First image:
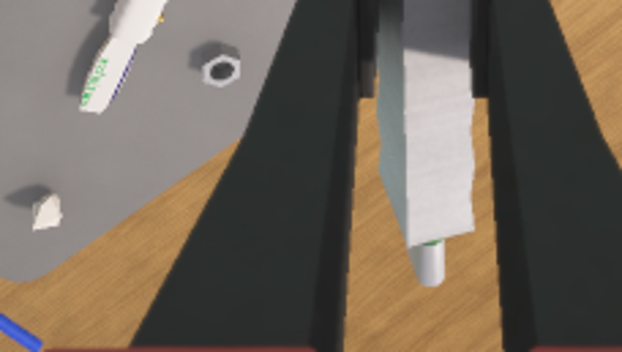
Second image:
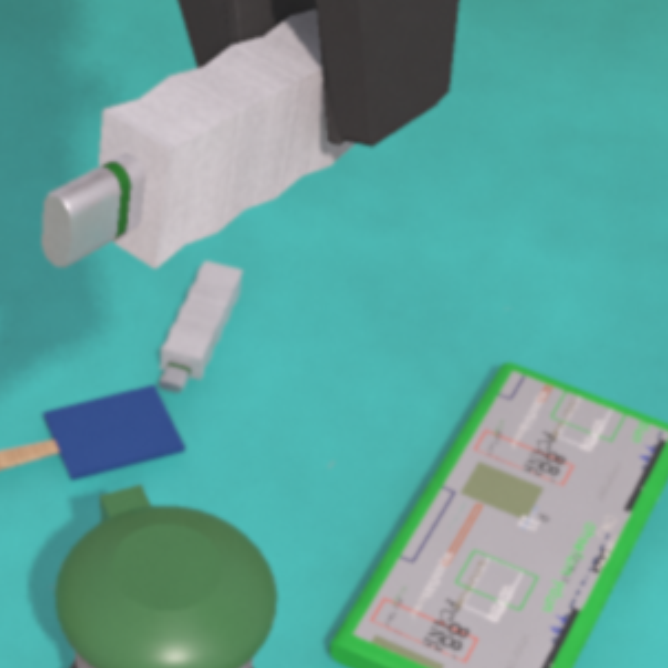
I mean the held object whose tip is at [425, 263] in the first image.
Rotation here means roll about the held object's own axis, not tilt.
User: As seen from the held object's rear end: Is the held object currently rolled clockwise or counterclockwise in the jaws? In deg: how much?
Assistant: counterclockwise, 17.3 deg
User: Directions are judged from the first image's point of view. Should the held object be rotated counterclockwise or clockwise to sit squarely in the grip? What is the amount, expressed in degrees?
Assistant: clockwise, 17.3 deg
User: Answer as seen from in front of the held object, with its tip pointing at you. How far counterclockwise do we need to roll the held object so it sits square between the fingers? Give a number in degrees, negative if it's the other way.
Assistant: 17.3
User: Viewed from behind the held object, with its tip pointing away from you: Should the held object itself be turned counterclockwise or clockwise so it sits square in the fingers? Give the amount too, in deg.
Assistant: clockwise, 17.3 deg
